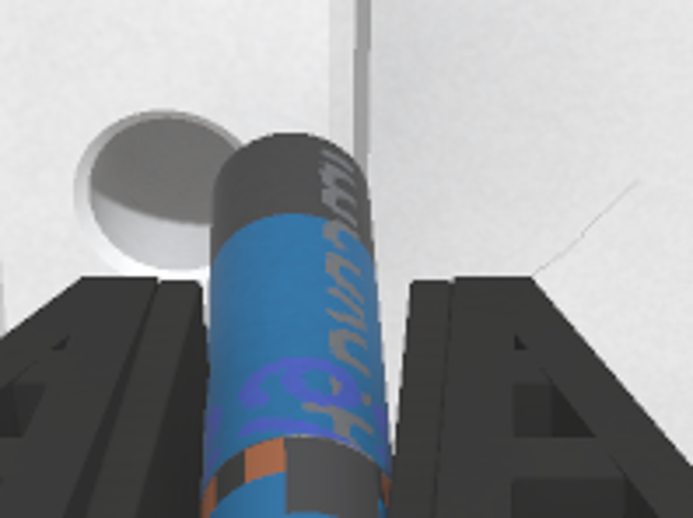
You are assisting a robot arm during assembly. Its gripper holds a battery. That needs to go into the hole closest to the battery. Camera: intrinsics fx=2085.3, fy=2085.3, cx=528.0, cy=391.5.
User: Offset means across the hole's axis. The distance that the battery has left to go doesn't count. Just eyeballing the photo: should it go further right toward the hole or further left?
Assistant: It should go further left.
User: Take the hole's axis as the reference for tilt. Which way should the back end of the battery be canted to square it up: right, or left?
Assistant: It should be canted left.
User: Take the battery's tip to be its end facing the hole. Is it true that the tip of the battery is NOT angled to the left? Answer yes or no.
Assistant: no
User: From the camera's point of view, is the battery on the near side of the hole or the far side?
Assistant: The near side.
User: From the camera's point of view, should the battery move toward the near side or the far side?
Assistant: Toward the far side.
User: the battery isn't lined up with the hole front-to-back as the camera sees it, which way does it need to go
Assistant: back, away from the camera
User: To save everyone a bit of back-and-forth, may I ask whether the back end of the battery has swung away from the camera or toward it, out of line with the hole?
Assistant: Away
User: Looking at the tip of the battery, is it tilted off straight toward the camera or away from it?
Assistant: Toward
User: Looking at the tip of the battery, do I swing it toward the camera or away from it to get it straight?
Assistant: Away
